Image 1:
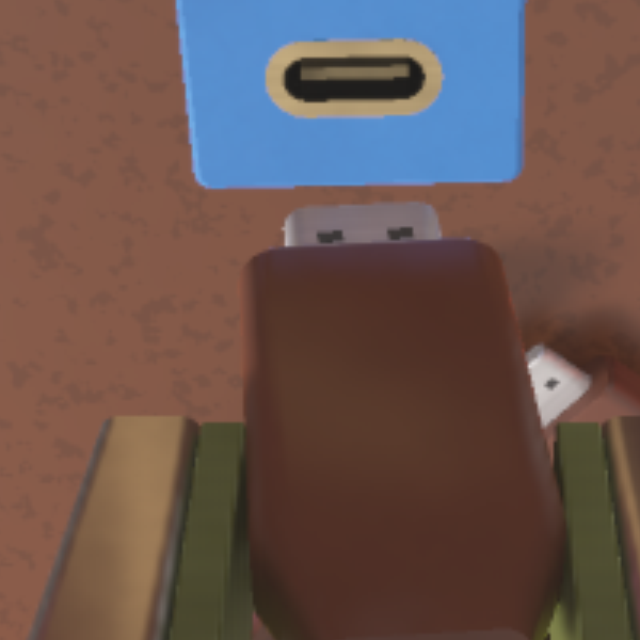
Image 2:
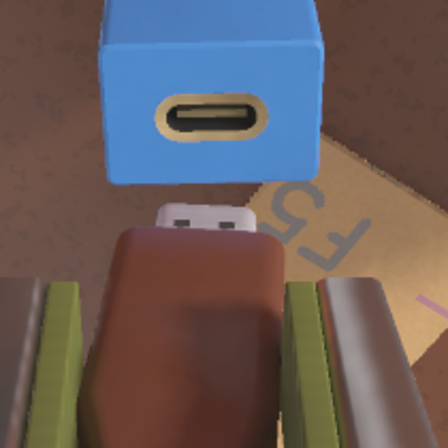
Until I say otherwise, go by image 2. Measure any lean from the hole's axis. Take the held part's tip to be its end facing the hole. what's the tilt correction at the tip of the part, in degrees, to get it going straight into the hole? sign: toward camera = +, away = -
+2.0°

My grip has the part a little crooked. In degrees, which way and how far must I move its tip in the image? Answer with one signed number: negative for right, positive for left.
5.1°

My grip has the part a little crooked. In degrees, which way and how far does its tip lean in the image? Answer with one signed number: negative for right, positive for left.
-5.1°

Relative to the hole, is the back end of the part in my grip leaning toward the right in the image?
No

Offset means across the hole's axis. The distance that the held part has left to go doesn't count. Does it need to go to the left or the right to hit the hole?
right
